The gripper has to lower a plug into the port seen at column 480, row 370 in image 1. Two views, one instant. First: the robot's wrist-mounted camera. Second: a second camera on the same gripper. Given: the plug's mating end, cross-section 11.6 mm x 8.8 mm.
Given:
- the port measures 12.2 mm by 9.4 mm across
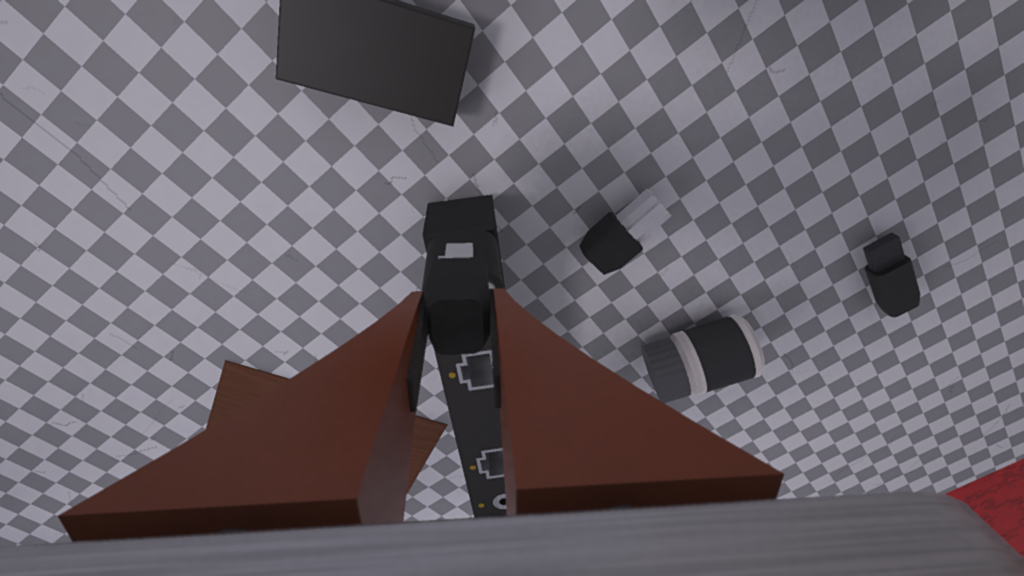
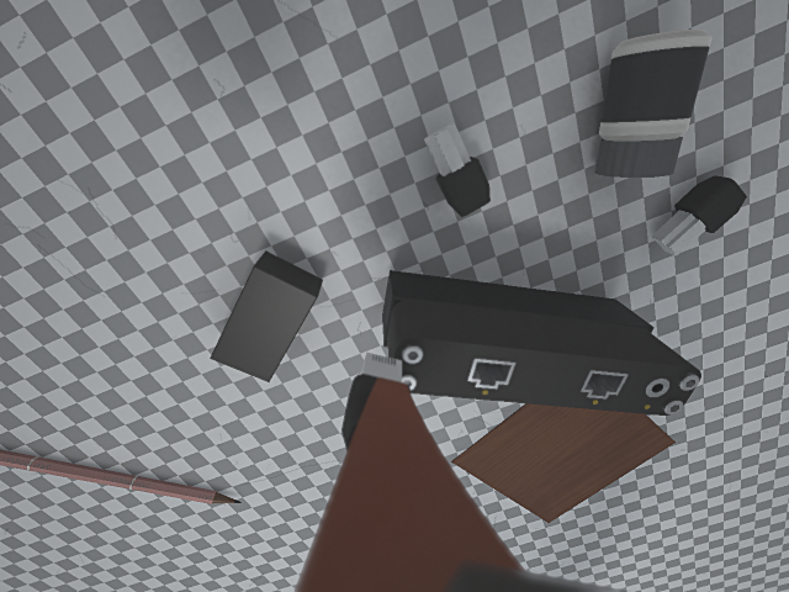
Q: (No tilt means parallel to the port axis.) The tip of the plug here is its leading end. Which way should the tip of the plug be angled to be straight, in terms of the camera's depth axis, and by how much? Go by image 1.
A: Toward the camera, 4°

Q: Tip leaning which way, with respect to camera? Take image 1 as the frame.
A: Away from the camera.

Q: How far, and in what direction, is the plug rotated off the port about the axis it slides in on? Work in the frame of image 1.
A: 6 degrees clockwise

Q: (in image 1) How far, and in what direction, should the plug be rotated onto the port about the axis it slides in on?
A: 6 degrees counterclockwise

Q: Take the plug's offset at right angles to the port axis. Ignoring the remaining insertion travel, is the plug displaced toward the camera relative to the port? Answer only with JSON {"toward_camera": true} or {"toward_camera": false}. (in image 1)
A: {"toward_camera": true}

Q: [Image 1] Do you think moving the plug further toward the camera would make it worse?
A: Yes
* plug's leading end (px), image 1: (460, 263)
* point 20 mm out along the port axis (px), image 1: (482, 419)
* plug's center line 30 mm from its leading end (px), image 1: (457, 321)
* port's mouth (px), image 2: (491, 371)
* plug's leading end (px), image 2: (381, 364)
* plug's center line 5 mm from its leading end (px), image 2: (380, 373)
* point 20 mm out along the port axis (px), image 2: (511, 414)
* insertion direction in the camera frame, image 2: [-0.06, -0.44, 0.90]
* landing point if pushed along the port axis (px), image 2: (381, 361)
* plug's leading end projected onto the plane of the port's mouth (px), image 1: (460, 260)
